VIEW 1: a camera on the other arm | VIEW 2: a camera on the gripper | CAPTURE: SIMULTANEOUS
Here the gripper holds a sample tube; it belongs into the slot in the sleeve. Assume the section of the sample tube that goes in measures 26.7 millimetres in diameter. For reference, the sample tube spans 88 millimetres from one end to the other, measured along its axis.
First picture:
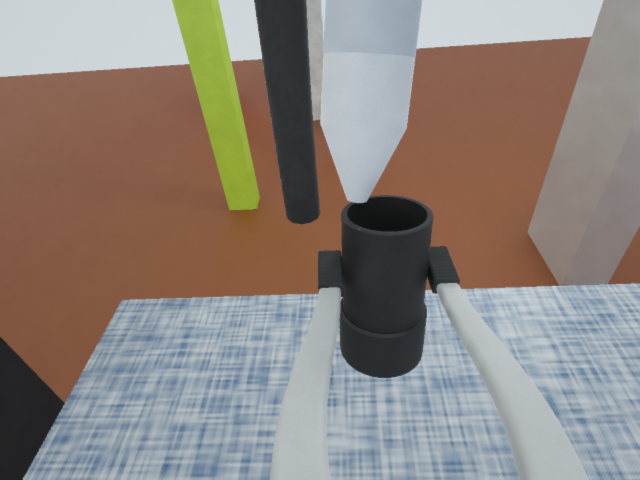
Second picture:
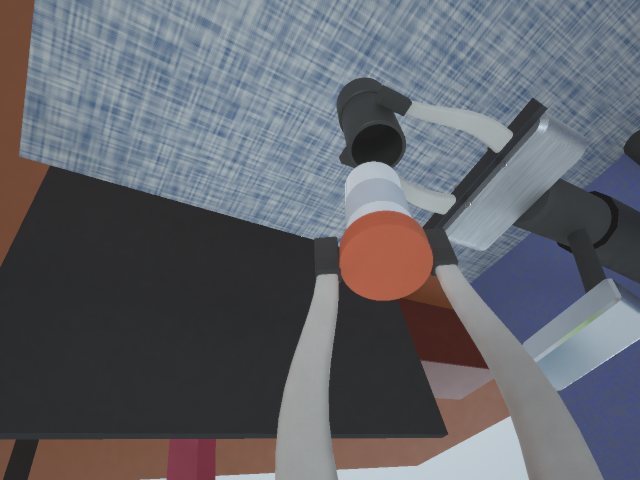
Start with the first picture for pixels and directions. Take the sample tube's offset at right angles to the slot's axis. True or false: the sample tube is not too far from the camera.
True
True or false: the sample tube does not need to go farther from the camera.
False
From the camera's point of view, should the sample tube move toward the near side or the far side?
Toward the far side.
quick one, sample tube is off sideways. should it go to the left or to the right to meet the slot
to the right
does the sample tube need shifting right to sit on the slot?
yes
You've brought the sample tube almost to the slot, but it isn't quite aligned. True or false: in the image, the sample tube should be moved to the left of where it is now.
False
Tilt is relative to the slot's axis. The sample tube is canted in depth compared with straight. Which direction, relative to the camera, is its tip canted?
Toward the camera
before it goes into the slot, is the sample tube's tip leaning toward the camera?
yes
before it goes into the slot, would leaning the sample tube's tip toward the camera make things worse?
yes
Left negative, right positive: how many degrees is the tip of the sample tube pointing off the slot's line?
-4°
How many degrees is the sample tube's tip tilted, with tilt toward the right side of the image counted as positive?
-4°
